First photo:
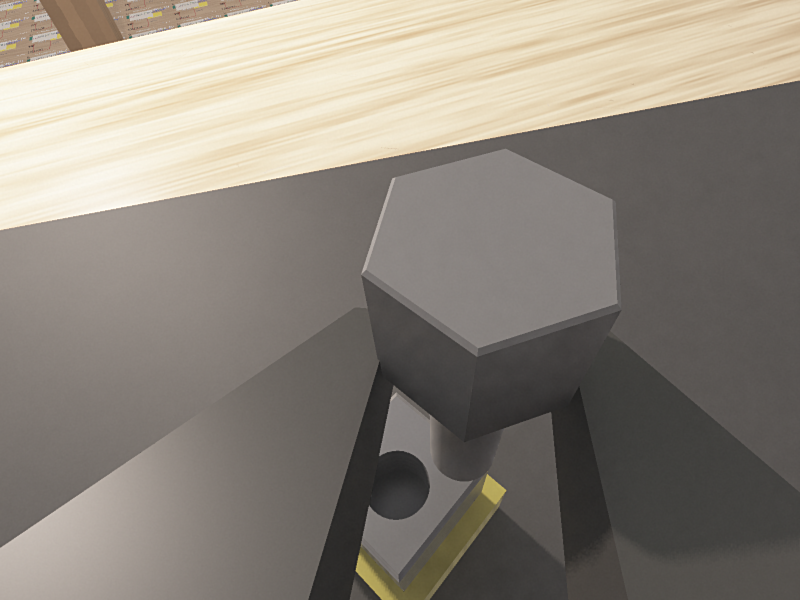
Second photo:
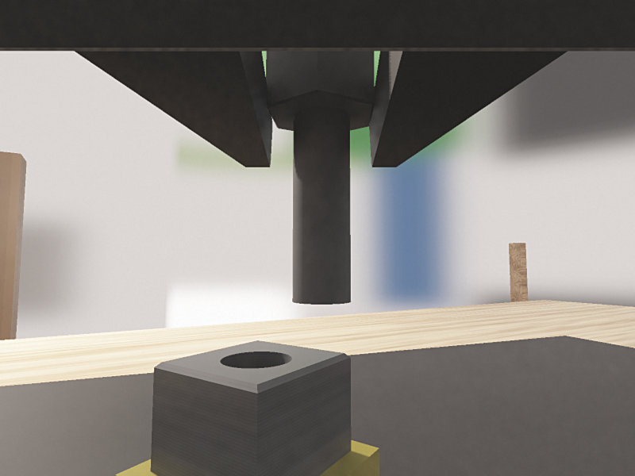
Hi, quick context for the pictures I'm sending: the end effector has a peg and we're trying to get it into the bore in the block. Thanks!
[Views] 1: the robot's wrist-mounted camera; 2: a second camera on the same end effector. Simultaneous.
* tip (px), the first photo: [462, 448]
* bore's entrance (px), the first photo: [396, 483]
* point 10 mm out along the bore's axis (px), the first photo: [393, 471]
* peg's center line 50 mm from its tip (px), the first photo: [481, 321]
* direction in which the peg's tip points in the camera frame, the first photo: [0.05, 0.58, 0.81]
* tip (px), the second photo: [321, 301]
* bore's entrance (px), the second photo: [256, 359]
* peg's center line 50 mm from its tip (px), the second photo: [321, 92]
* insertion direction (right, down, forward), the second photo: [0.00, 1.00, -0.08]
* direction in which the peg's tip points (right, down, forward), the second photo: [0.00, 1.00, -0.08]
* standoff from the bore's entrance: 11.6 mm
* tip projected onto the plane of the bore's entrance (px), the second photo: [321, 352]
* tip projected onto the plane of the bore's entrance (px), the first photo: [460, 464]

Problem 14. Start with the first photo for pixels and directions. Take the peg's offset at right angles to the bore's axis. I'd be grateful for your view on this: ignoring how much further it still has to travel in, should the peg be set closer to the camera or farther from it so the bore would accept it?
closer

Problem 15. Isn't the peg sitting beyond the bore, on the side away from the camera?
Yes

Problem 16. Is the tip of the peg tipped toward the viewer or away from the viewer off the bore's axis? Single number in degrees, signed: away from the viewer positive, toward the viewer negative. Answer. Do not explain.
0

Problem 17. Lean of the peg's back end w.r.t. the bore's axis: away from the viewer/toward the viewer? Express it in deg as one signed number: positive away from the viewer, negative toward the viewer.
0

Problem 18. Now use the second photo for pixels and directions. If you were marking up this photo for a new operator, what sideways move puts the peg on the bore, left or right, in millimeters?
Left, 14.3 mm

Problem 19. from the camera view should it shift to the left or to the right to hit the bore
to the left
